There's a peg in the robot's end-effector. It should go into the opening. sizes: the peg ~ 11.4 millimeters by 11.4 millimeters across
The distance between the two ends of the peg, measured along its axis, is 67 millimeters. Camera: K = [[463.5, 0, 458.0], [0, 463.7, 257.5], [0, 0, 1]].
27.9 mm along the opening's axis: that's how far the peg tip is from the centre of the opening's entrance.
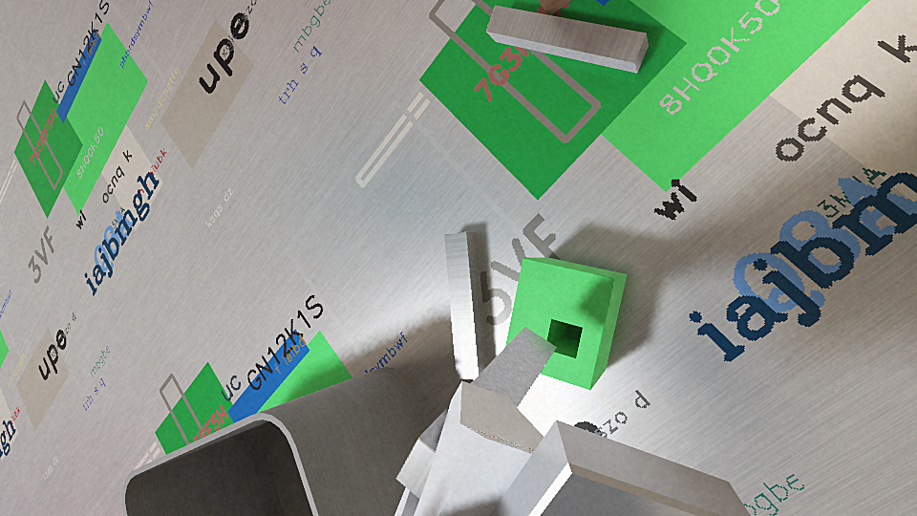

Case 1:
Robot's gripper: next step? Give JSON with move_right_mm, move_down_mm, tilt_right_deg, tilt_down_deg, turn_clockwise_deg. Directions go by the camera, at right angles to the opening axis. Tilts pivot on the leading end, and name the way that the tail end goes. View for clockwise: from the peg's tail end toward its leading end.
{"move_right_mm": 2.9, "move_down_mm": 0.5, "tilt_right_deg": -1, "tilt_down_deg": -10, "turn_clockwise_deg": -20}
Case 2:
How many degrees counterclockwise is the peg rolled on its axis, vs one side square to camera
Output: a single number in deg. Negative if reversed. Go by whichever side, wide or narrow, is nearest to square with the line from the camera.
+6
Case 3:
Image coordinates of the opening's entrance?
(563, 338)
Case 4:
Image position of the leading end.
(532, 350)
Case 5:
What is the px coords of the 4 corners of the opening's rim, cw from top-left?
(551, 318), (582, 327), (576, 358), (545, 349)
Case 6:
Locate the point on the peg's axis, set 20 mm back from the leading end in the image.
(511, 376)
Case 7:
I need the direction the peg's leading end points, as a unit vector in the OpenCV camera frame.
[0.42, -0.18, 0.89]
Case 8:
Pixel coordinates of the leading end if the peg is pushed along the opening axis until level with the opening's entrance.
(555, 336)
